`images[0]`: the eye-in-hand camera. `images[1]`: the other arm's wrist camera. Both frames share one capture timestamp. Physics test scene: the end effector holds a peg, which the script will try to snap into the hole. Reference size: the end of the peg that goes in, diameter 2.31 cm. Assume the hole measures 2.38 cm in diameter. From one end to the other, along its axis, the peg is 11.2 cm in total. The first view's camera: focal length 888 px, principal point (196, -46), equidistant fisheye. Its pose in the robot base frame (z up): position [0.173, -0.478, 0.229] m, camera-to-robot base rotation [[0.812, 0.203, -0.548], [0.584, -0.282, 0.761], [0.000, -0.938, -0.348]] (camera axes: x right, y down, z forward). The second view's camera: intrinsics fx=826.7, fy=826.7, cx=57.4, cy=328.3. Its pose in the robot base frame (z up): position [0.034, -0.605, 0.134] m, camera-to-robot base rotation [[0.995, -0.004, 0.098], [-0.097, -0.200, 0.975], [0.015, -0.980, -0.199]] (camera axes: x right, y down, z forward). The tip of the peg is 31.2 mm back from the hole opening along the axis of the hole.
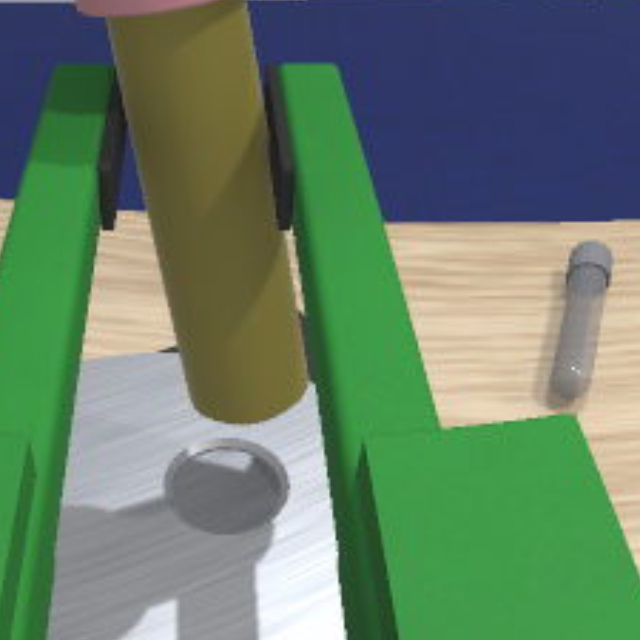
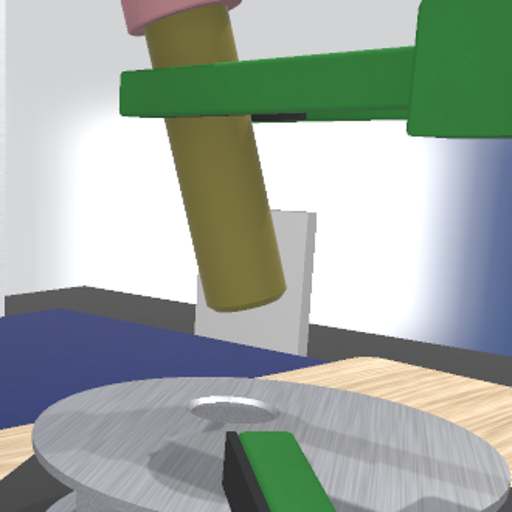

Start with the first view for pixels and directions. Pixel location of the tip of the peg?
(250, 394)
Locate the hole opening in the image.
(226, 484)
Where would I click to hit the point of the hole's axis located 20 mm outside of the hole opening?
(228, 429)
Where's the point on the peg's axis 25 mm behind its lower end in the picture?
(229, 288)
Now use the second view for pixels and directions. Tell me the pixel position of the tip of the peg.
(247, 303)
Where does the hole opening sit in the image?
(232, 409)
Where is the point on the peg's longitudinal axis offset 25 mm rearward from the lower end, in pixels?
(229, 218)
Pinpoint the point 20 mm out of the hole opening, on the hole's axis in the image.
(236, 342)
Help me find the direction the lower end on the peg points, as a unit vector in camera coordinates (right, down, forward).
[0.25, 0.96, 0.16]
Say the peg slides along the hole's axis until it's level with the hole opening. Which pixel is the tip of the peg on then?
(241, 407)
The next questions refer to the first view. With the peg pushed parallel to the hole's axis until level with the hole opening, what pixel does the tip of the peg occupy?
(244, 484)
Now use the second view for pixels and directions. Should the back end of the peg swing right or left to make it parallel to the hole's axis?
Right
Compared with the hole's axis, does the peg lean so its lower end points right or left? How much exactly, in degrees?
Right, 15°
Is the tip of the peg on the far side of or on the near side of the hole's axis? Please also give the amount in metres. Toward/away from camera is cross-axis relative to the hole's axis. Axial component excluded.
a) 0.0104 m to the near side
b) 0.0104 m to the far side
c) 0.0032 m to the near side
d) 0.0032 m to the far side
d
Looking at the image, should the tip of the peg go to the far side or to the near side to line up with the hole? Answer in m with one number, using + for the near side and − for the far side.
0.0032
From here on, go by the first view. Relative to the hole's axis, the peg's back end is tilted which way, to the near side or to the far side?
Far side
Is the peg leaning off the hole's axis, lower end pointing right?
Yes
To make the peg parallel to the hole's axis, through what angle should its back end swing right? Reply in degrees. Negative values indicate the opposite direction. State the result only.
11
